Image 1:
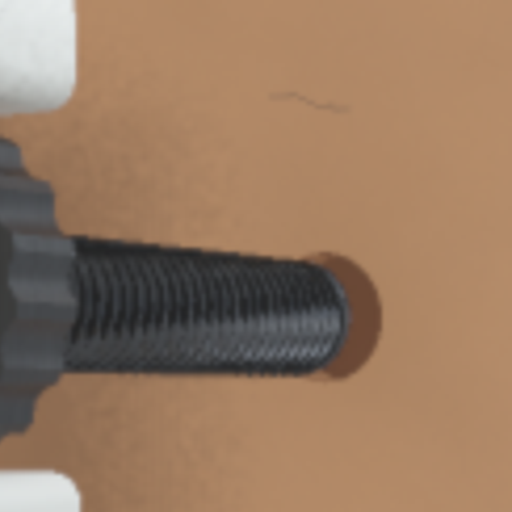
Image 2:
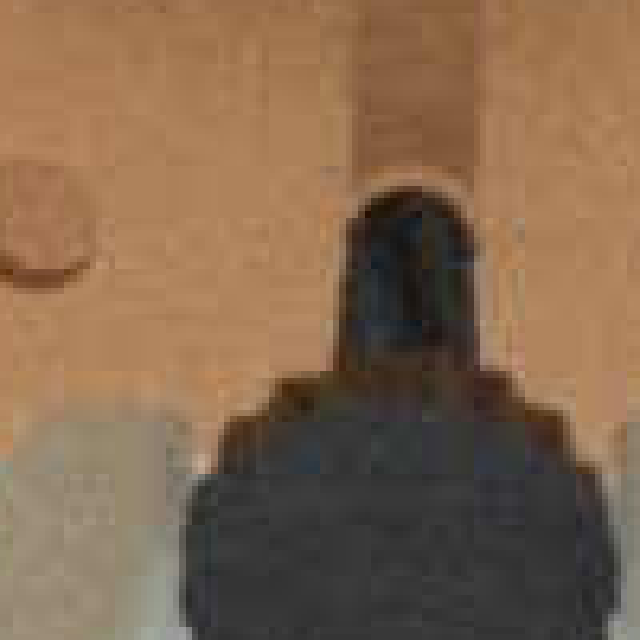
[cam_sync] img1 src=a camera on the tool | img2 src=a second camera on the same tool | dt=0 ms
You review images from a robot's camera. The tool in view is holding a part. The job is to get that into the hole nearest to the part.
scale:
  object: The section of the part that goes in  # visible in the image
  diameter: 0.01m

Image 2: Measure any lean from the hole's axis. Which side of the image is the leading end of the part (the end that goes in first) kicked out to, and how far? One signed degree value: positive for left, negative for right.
2.3°
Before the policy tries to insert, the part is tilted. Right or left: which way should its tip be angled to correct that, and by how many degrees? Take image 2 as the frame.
Right, 2.3 degrees
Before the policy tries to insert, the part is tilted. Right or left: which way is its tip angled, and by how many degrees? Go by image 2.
Left, 2.3 degrees
